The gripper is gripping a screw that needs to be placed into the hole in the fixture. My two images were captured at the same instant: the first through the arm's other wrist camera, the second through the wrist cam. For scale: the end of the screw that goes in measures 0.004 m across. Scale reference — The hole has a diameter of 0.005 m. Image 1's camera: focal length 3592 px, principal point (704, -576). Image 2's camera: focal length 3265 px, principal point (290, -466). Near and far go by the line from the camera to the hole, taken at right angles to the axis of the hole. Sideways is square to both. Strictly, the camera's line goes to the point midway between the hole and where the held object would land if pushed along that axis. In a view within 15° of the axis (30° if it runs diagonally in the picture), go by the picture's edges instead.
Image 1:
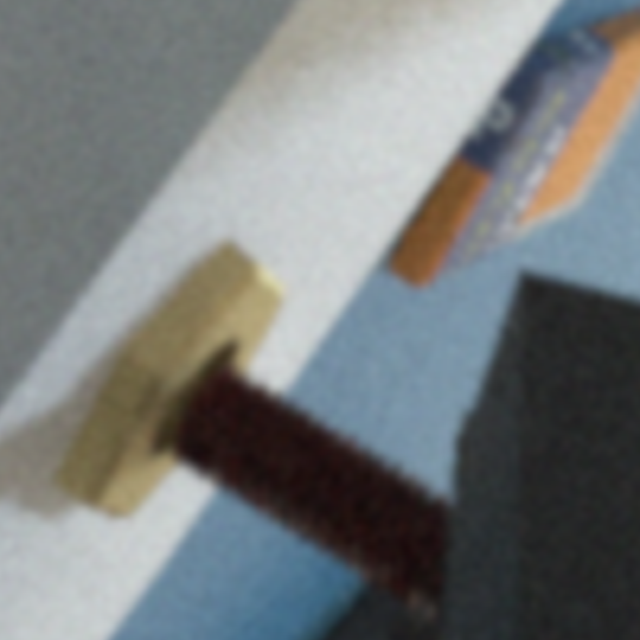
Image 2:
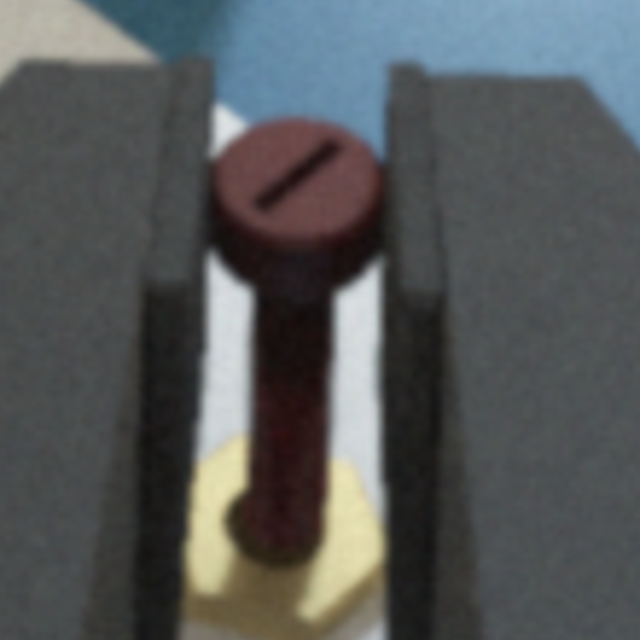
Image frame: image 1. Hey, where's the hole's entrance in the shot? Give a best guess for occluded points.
(195, 398)

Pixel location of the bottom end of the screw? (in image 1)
(202, 411)

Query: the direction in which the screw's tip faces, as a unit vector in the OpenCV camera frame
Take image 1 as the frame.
[-0.85, -0.41, 0.32]

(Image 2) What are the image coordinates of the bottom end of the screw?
(286, 517)

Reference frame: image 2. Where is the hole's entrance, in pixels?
(275, 524)

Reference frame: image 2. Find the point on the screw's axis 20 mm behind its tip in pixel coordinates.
(296, 216)

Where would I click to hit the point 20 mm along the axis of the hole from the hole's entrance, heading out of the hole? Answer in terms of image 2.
(338, 222)

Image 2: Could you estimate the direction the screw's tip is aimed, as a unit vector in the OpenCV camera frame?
[-0.02, 0.82, 0.58]

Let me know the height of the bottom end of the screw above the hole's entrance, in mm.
0.4 mm

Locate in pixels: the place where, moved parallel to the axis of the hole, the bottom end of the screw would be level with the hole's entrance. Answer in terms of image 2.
(285, 522)

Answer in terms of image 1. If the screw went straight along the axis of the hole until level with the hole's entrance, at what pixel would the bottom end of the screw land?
(194, 405)

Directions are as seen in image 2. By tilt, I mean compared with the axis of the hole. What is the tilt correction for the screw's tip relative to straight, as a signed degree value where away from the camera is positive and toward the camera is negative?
-2°

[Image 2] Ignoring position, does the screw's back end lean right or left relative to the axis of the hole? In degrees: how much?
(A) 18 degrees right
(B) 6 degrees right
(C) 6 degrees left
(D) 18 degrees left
C

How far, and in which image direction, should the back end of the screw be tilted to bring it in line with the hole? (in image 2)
6° to the right

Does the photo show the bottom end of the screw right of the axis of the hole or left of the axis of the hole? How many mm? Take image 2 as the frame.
Right, 0.4 mm

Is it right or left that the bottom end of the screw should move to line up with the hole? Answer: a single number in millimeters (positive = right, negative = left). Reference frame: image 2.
-0.4
